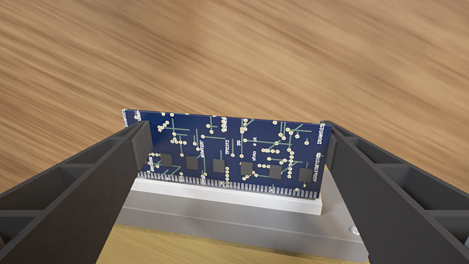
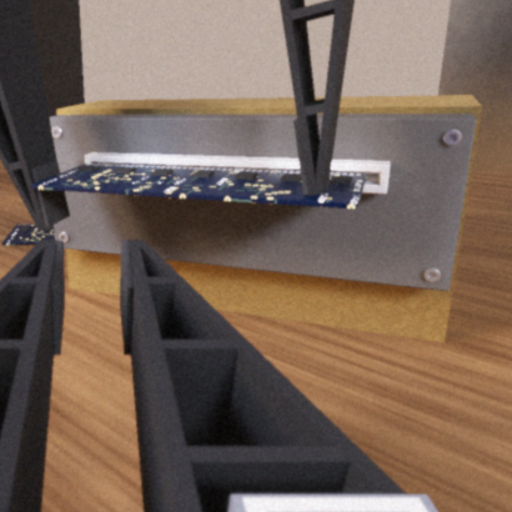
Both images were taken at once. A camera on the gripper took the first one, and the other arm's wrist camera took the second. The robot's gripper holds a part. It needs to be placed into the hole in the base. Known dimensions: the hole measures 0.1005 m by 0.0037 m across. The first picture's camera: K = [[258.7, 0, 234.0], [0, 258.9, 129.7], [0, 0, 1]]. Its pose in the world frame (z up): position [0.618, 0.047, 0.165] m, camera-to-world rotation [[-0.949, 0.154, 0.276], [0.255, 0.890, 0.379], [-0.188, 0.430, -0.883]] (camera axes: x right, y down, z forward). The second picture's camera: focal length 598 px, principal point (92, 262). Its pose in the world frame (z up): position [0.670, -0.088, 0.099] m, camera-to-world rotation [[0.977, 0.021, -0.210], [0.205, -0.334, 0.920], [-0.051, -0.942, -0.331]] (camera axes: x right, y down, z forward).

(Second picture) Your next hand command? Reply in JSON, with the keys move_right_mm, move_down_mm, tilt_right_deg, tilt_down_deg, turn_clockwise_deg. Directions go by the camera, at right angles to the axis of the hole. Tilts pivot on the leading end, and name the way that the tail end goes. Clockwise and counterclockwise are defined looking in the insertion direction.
{"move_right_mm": 2.2, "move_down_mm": 1.0, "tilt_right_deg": 0, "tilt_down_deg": 0, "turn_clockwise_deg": 0}
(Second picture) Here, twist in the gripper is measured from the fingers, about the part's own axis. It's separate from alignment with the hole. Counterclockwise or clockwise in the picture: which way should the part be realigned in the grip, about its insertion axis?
counterclockwise
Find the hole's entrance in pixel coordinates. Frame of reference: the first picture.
(218, 185)
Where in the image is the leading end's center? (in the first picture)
(221, 186)
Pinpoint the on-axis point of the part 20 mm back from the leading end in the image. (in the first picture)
(220, 153)
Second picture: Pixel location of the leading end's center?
(212, 169)
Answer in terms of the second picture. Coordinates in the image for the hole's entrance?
(219, 172)
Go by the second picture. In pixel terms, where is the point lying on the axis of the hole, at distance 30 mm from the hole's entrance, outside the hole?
(191, 191)
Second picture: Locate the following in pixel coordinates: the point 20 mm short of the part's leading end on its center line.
(194, 181)
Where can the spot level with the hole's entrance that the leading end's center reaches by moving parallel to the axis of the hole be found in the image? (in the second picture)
(213, 169)
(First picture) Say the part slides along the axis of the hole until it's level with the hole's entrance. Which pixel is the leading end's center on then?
(221, 187)
